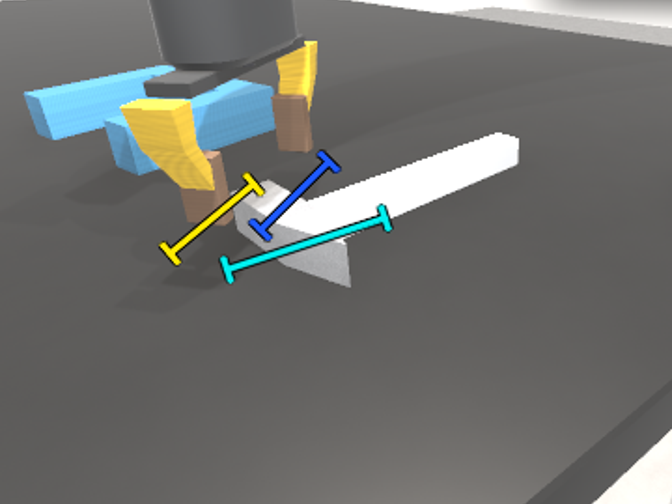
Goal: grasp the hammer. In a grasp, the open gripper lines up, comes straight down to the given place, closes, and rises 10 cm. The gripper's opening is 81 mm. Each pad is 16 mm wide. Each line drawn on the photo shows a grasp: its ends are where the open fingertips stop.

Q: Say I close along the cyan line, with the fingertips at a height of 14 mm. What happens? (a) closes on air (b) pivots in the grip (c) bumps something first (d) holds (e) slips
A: d
